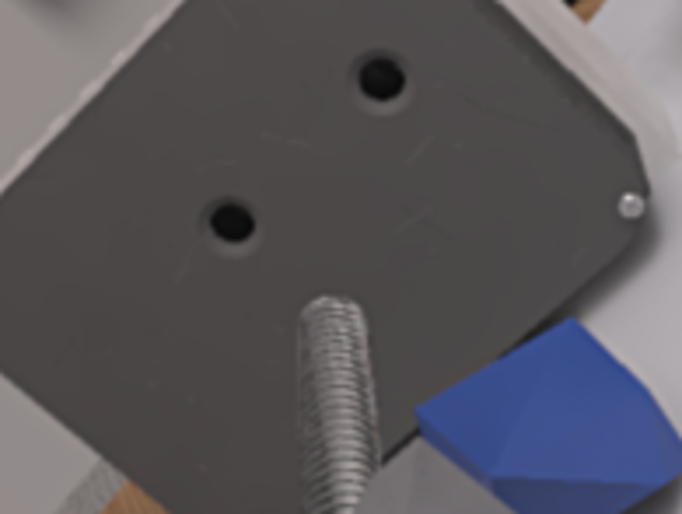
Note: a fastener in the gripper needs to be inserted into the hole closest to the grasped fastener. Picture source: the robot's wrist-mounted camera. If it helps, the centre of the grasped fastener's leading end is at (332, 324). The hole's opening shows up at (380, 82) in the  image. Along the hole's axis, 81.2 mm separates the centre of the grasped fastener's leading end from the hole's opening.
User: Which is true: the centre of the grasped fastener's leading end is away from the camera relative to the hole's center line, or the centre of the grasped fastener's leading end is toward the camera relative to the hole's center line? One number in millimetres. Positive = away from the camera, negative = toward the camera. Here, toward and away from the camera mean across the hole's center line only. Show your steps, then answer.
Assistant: Tip at (332, 324), hole at (380, 82)
Gap along the axis ≈ 81.2 mm
Pushed straight in, it lands at (389, 91)
Its miss has a component of 6.5 px away from the camera
Scale that way ≈ 5.49 px/mm
Offset = 6.5 / 5.49 = 1.2 mm
=> 1.2
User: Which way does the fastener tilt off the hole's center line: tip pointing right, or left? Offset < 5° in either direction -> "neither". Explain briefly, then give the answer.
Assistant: Tip at (332, 324)
20 mm back along its center line: (339, 440)
If it were straight, that would be at (308, 425)
The difference has a component of 33.9 px right
At about 10.2 px/mm, that's 33.9 / 10.2 = 3.3 mm
Its back end leans asin(3.3 / 20) = 9° that way, so its tip points left
=> left
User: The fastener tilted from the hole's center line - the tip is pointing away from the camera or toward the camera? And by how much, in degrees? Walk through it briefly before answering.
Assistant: If it were straight, the fastener would be seen about 30° from end-on
It's seen about 34° from end-on
Its back end leans 34 - 30 = 4° away from the camera, so its tip points toward the camera
=> toward, 4°
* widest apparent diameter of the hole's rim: 48 px
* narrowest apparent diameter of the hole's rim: 45 px
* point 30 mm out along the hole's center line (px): (364, 146)
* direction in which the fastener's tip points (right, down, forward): [-0.09, -0.39, 0.92]
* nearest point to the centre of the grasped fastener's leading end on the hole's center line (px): (319, 311)
